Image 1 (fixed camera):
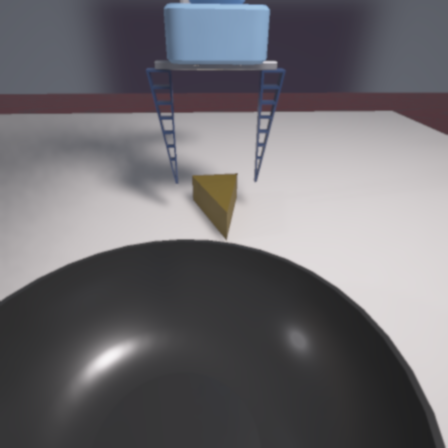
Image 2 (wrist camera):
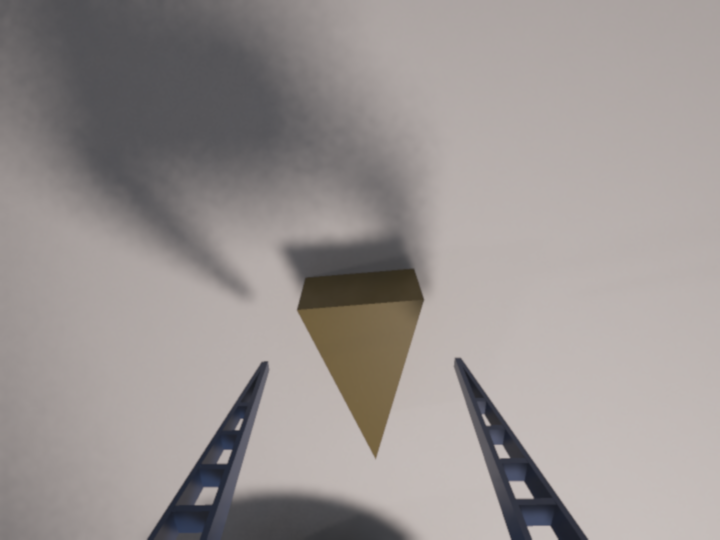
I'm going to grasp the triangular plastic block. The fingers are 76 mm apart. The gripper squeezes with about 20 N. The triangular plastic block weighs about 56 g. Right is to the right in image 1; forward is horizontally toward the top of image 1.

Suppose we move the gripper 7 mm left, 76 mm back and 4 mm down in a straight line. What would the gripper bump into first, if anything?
Nothing
